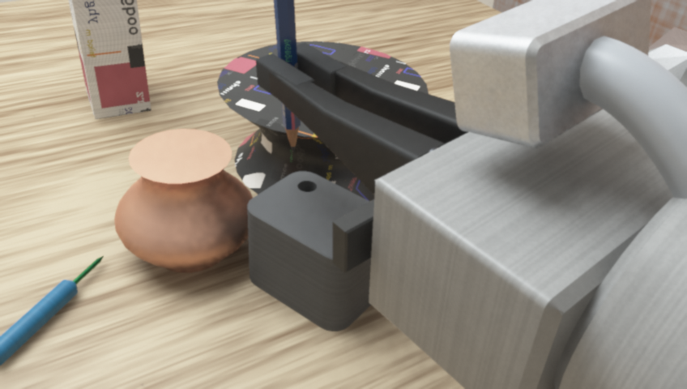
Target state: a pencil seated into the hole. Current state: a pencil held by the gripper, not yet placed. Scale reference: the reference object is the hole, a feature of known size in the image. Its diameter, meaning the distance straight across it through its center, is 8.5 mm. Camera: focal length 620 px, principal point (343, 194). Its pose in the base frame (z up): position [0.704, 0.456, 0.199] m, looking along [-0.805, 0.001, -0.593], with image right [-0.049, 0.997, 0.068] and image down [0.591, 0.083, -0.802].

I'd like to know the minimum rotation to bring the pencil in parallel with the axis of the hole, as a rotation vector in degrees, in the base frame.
[-3, -11, 0]
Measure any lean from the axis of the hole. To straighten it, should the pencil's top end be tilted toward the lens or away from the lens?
Away from the lens, 11 degrees.
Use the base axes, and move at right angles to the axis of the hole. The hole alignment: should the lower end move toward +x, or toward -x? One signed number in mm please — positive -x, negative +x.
-8
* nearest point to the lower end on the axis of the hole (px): (308, 163)
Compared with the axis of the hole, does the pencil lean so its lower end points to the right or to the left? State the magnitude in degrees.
3° right
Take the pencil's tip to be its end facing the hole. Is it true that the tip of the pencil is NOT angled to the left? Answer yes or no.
yes
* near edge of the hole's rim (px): (307, 192)
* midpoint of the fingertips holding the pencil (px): (281, 63)
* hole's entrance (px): (307, 186)
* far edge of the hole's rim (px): (307, 180)
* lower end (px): (293, 151)
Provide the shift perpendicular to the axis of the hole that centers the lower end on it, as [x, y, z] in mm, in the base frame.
[8.2, 7.2, 0.0]
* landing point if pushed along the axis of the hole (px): (292, 174)
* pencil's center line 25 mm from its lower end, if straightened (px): (294, 100)
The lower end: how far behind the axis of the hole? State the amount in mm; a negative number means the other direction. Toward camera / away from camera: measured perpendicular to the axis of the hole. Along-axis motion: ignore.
9
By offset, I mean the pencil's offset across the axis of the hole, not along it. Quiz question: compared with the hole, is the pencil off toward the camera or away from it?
Away from it
